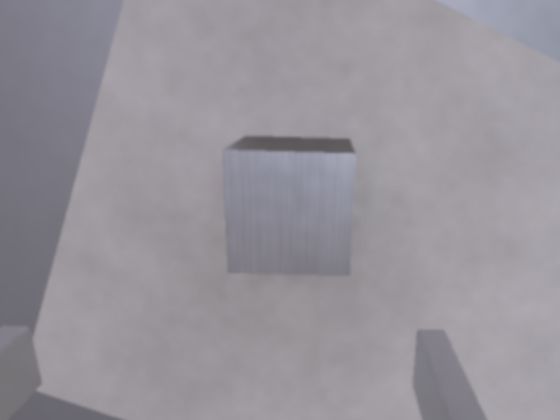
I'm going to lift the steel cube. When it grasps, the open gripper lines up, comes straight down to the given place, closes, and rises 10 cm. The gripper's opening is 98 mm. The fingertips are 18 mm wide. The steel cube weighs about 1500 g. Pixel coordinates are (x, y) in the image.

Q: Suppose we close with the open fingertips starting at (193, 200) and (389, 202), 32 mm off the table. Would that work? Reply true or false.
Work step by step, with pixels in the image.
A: Way in: clear.
The fingers overlap it by 25 mm from their tips.
Width at the pads: 57 mm
Once gripped, the pads press on it head-on.
Weight: about 1500 g
Center of mass: (293, 200), 1 mm horizontally from the middle of where it's gripped
The pads can hold that.
Answer: true
